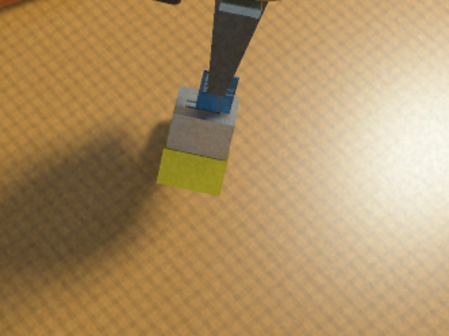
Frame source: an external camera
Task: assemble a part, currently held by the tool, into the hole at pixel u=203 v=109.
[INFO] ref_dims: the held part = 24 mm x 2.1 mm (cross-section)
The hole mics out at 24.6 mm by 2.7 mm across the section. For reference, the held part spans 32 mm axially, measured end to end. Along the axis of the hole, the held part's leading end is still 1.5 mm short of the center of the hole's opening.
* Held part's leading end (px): (212, 110)
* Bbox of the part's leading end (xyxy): [195, 105, 229, 114]
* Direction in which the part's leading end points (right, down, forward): [-0.06, 0.68, 0.73]
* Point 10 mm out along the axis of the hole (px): (205, 97)
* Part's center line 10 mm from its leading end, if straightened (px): (215, 98)
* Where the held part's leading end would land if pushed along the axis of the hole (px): (211, 111)
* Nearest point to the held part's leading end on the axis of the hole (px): (203, 107)
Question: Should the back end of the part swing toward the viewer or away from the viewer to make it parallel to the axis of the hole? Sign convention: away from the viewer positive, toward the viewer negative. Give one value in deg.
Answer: 7
